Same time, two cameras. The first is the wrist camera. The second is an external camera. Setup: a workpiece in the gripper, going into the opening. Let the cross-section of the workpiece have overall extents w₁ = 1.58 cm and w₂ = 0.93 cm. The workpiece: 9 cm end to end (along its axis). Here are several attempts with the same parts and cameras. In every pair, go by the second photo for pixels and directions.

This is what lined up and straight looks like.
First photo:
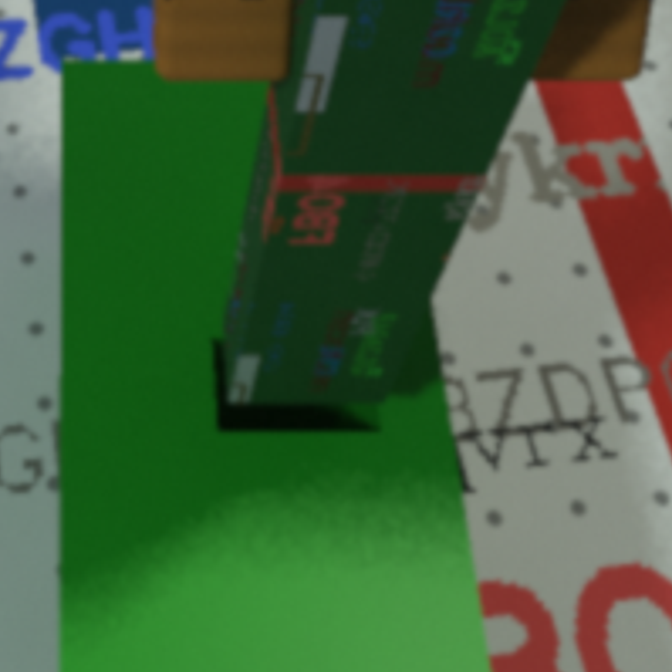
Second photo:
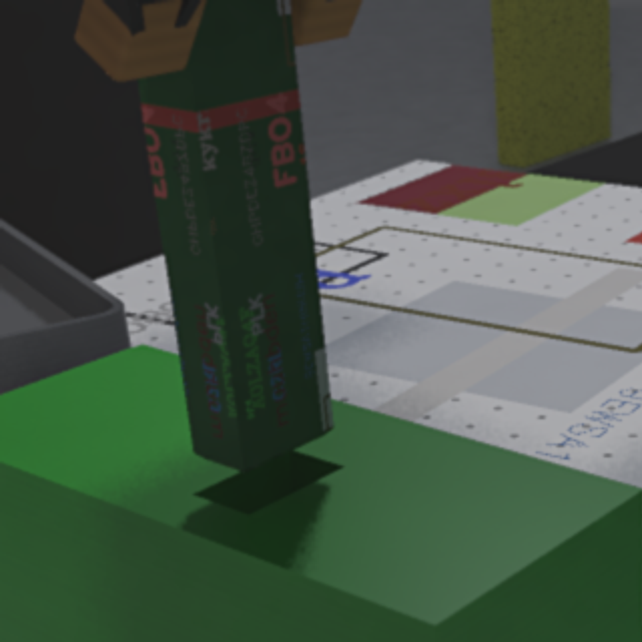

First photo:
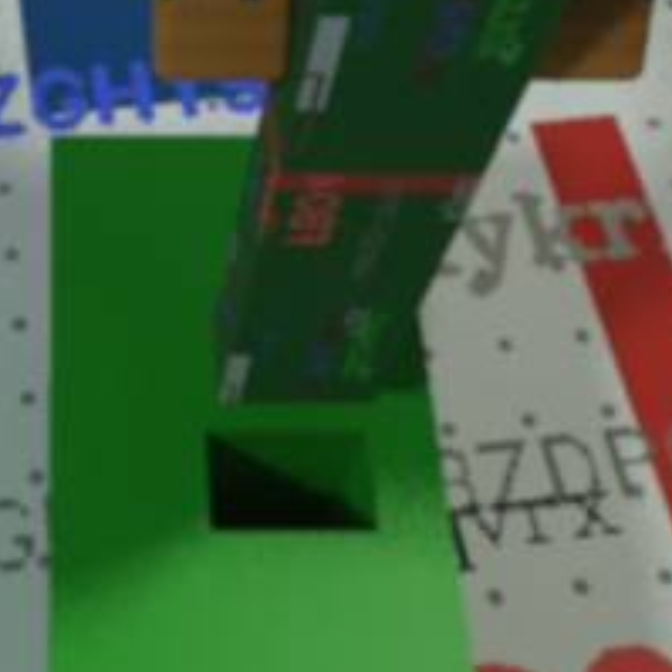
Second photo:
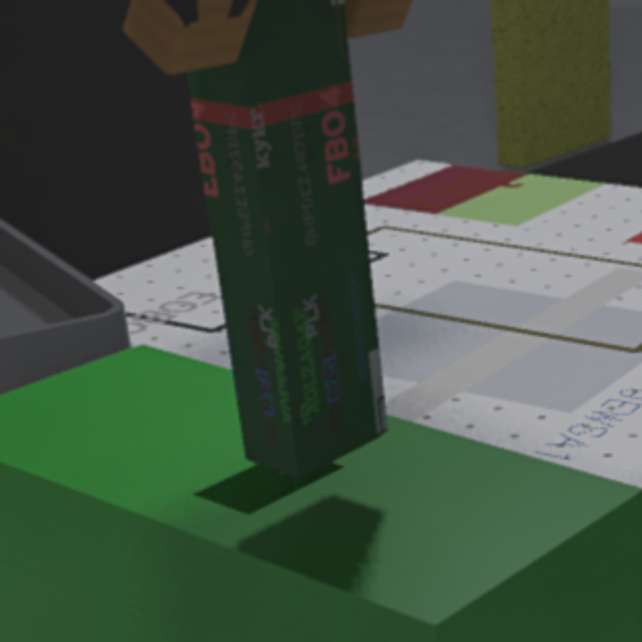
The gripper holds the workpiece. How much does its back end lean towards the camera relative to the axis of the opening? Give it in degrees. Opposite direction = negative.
1
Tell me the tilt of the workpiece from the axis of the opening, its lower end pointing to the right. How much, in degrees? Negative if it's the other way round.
1
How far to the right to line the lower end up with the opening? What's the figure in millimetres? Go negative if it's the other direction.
-6.5
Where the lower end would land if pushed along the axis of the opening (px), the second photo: (324, 498)
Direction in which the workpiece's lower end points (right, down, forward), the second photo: [0.02, 0.89, 0.45]
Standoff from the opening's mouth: 6.7 mm

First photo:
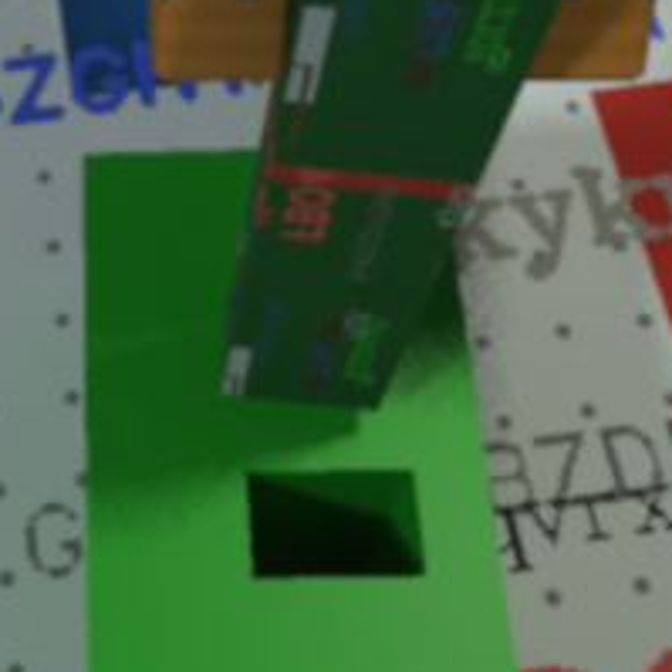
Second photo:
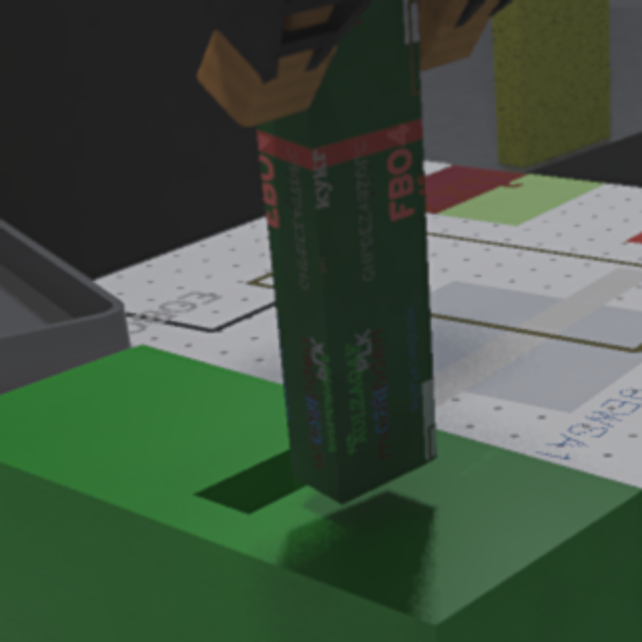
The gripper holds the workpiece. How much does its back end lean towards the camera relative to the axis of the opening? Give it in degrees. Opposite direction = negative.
6
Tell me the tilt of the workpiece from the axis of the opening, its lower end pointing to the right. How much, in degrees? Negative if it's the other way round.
-1
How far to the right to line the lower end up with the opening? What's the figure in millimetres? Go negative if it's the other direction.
-12.2
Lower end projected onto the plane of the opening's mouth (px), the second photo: (369, 501)
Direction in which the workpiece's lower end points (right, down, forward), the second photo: [-0.03, 0.86, 0.51]
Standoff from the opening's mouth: 3.9 mm

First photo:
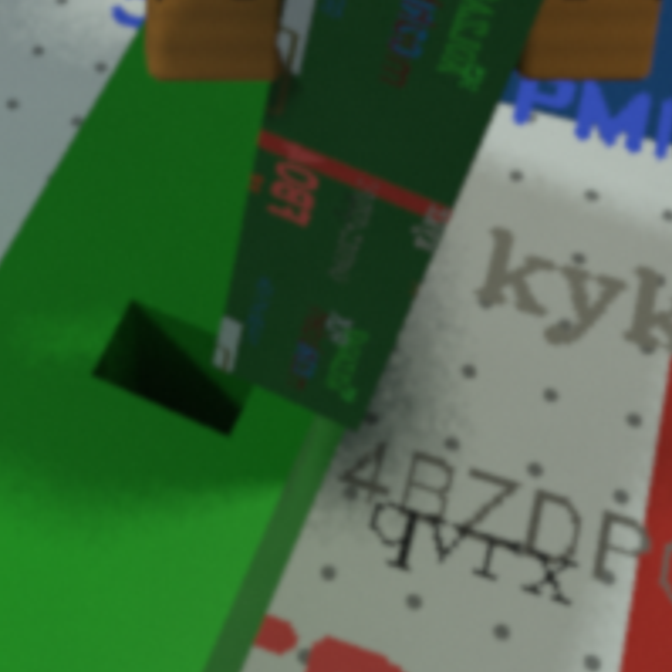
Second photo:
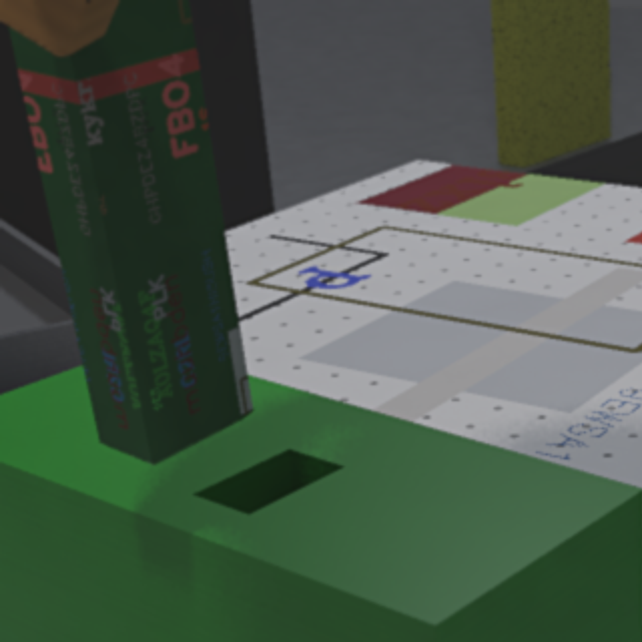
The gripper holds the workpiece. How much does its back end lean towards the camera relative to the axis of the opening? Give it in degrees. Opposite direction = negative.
4
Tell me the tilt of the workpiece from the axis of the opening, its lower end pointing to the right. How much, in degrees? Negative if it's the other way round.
2
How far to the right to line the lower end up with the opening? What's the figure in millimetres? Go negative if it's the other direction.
10.2
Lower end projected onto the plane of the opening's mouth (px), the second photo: (192, 521)
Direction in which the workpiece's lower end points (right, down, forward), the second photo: [0.01, 0.86, 0.50]
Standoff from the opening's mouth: 12.0 mm

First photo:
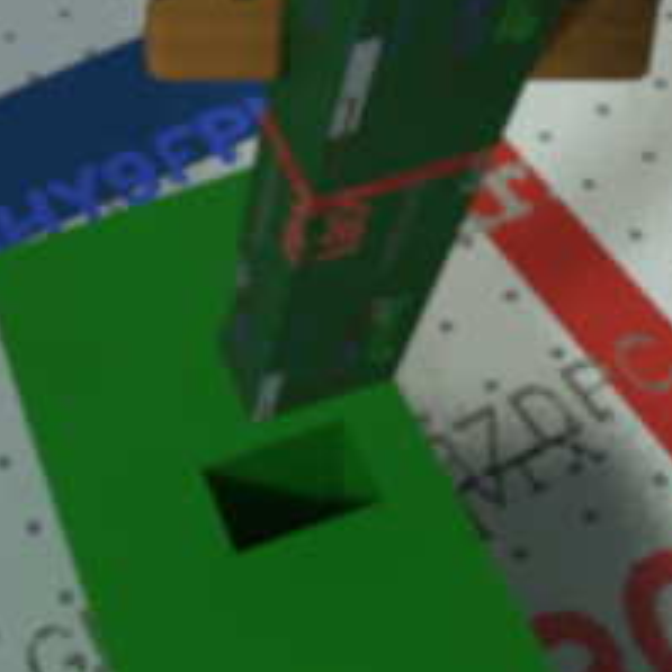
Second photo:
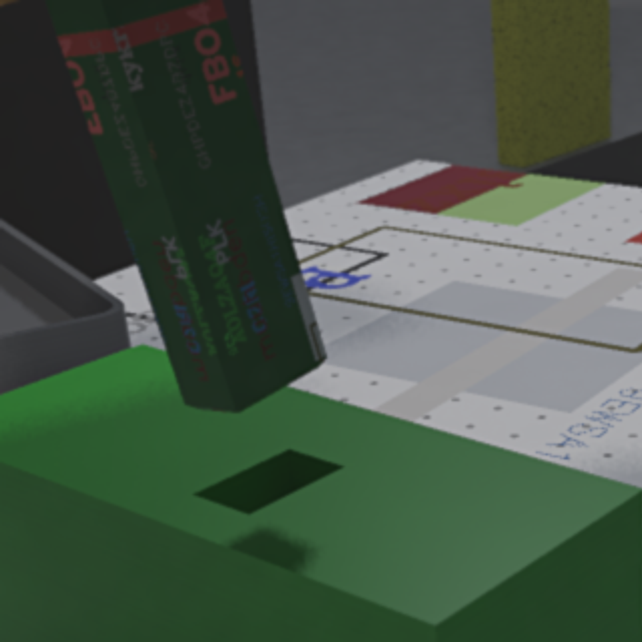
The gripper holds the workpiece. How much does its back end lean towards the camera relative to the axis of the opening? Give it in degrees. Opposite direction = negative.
-3
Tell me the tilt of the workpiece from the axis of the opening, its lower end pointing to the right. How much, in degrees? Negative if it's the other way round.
10
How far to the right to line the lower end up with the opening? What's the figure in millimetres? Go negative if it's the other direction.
-0.1
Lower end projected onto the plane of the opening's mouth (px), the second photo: (273, 499)
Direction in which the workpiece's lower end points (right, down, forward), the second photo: [0.19, 0.89, 0.42]
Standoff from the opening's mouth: 15.4 mm

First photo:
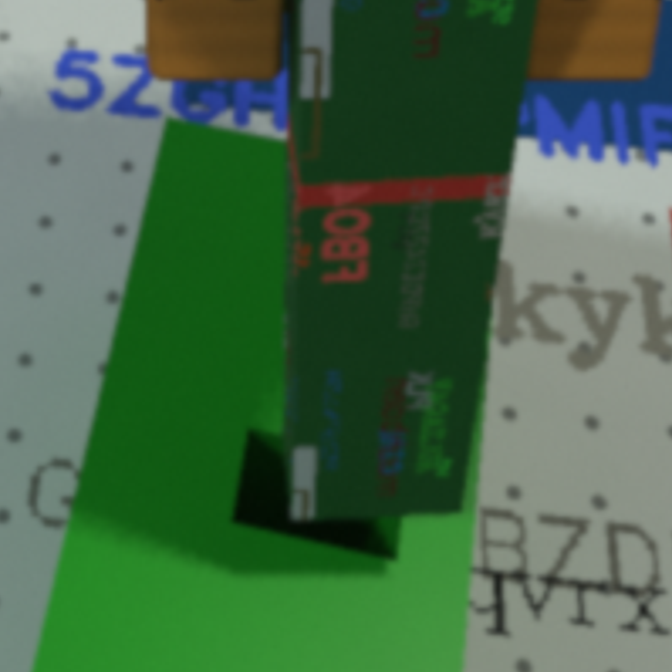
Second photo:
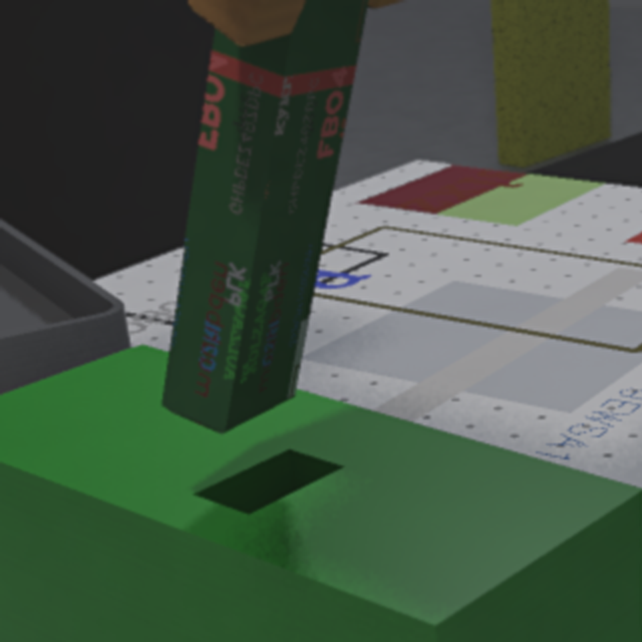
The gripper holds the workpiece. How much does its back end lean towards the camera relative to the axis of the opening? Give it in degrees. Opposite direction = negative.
5
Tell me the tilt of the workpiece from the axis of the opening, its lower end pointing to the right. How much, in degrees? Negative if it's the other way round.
-15
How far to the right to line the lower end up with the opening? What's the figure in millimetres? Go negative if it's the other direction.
3.9
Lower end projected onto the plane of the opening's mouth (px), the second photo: (239, 486)
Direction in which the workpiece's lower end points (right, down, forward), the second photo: [-0.26, 0.87, 0.42]
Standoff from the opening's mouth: 11.1 mm
